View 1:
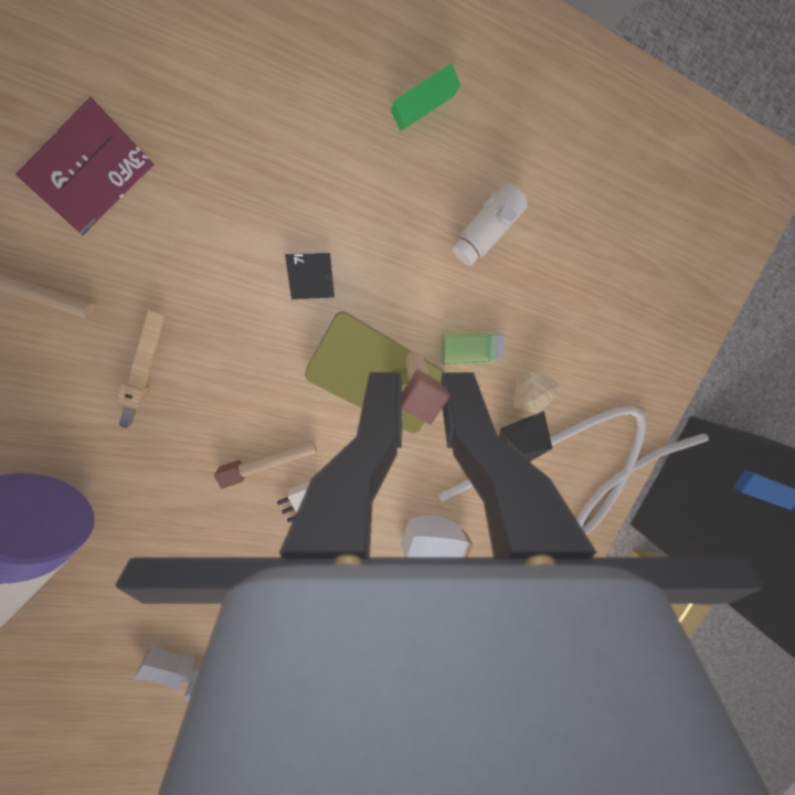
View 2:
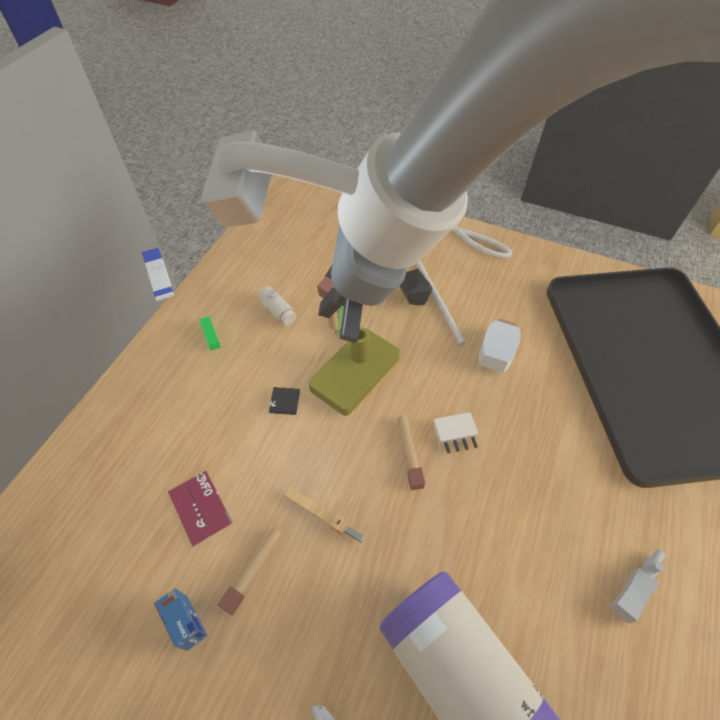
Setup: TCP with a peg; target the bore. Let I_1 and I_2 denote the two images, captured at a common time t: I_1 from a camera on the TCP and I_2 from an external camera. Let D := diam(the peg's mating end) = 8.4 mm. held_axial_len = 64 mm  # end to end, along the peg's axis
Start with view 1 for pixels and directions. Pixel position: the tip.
(415, 359)
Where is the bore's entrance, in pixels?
(410, 397)
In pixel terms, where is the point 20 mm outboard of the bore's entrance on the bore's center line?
(419, 410)
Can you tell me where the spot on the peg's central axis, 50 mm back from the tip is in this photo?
(422, 390)
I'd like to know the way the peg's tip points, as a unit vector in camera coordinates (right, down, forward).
[0.00, -0.31, 0.95]
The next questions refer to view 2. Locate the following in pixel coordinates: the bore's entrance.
(359, 334)
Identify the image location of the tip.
(333, 324)
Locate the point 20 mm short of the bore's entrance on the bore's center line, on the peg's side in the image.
(359, 320)
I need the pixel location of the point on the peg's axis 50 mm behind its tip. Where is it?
(328, 293)
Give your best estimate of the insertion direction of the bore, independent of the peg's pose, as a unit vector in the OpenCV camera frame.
[-0.01, 0.56, 0.83]
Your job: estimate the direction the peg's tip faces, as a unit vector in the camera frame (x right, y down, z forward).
[0.02, 0.41, 0.91]
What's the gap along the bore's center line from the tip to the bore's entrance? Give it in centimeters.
1.1 cm
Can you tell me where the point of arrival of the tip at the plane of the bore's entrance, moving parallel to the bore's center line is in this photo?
(333, 332)
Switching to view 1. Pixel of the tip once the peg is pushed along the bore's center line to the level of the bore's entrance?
(410, 355)
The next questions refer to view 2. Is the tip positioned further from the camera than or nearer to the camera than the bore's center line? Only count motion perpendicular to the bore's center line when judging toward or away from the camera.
further
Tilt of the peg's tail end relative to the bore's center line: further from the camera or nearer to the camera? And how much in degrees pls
nearer, 10°
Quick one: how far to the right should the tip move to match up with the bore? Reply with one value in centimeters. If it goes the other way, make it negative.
2.3
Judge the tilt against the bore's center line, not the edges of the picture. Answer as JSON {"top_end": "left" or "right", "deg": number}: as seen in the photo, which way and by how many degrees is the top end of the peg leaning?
{"top_end": "left", "deg": 2}
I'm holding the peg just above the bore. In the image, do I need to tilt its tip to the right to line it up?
No
